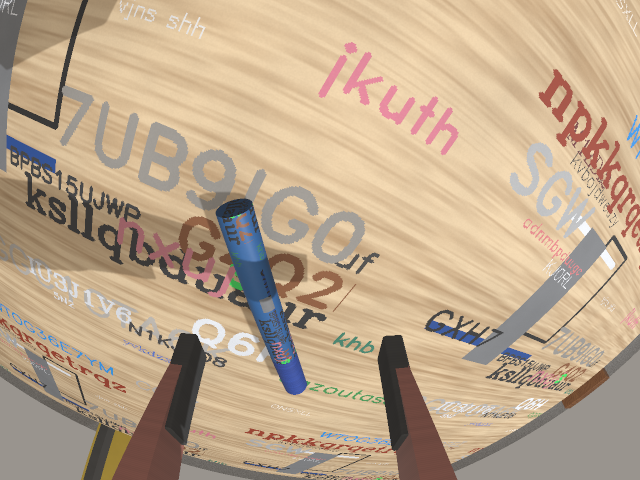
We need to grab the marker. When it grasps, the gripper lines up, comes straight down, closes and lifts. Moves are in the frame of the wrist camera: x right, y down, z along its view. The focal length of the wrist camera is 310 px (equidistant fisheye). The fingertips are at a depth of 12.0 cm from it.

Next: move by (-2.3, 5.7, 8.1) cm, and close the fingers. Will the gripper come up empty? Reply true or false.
false

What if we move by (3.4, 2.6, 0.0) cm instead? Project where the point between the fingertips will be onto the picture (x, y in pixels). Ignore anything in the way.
(370, 402)
